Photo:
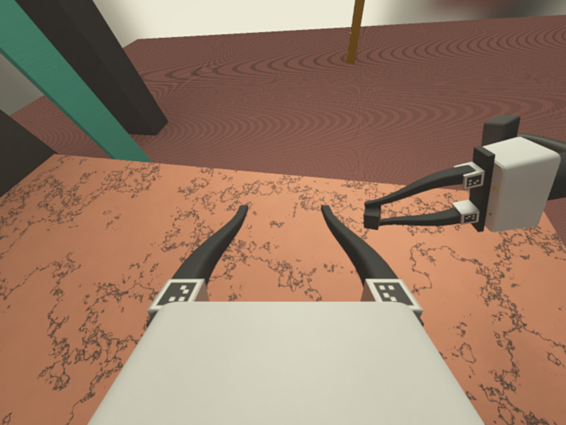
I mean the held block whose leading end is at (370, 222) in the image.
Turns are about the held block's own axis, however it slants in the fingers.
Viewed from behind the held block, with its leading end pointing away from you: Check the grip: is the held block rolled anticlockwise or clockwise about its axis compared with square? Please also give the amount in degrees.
anticlockwise, 10°

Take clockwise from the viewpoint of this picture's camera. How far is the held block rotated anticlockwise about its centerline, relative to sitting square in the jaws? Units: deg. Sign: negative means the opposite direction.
-10

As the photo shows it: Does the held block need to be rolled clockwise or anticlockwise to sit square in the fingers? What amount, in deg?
anticlockwise, 10°
